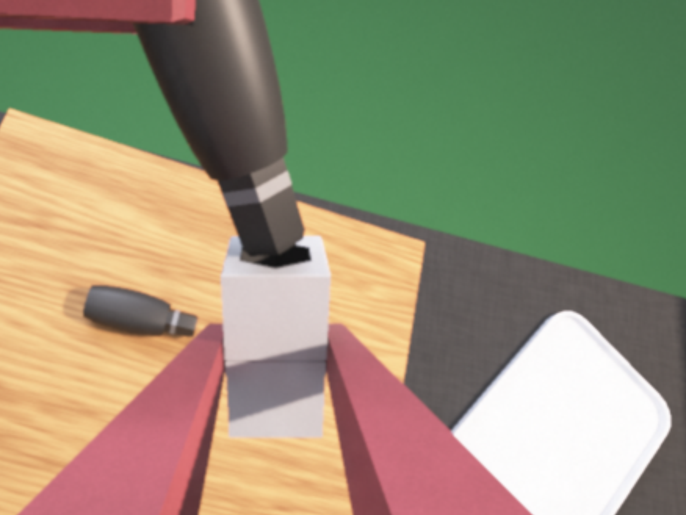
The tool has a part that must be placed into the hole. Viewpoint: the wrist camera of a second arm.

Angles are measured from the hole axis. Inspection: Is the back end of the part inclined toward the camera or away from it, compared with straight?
The back end is inclined 6° toward the camera.
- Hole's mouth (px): (275, 253)
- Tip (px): (275, 241)
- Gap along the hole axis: 2.8 mm
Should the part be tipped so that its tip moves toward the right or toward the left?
Its tip should move toward the left.
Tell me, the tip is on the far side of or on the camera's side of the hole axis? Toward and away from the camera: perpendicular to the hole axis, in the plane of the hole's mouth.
Far side
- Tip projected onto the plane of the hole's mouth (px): (275, 251)
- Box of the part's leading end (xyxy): [248, 227, 302, 256]
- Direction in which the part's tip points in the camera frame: [0.30, 0.80, 0.52]
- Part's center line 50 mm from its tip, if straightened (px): (275, 43)
